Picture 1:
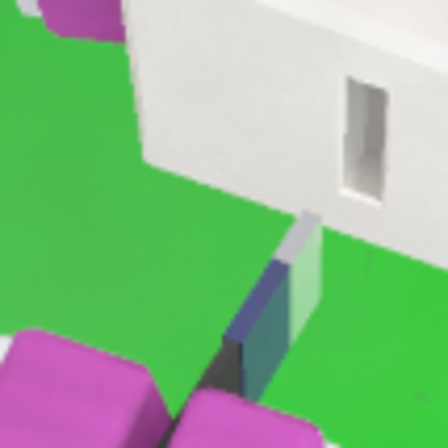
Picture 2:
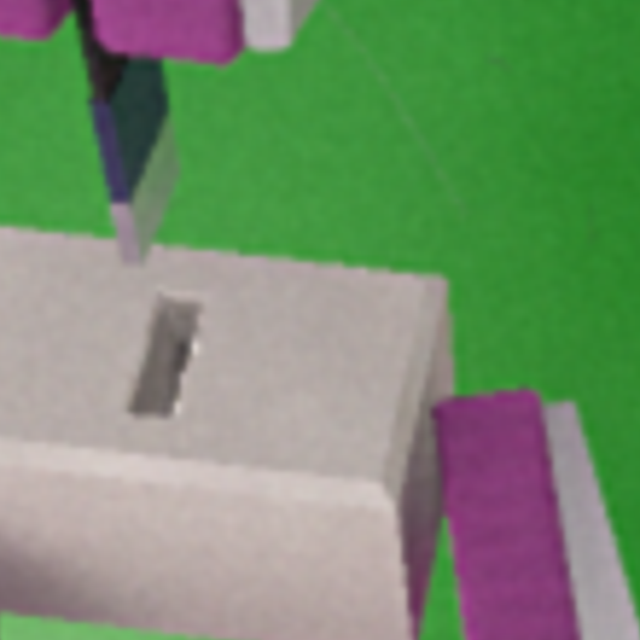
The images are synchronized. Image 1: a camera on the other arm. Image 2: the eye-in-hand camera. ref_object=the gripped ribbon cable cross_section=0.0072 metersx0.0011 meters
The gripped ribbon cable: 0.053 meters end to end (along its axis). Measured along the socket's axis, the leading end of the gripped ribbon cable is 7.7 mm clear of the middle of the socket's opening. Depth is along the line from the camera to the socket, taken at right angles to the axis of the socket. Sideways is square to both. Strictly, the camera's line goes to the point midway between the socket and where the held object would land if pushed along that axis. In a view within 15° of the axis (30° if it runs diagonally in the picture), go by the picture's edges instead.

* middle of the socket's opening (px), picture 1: [362, 144]
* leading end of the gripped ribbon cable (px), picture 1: [311, 256]
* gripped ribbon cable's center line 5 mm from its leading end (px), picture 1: [274, 316]
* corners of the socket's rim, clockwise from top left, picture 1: [343, 78], [385, 94], [379, 204], [341, 190]
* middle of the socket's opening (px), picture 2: [166, 352]
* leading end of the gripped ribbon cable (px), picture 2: [152, 216]
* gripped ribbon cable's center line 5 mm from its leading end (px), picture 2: [137, 138]
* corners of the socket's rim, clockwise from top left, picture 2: [163, 293], [205, 297], [170, 414], [126, 409]
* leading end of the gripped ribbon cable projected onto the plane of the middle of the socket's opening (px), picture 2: [178, 321]
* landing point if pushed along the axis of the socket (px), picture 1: [359, 173]
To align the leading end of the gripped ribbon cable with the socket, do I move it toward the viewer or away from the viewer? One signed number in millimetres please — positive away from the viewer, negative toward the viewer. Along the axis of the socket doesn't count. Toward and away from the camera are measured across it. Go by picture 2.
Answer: -2.1
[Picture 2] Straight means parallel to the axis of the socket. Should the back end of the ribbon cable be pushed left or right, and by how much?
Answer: Left, 2.7°
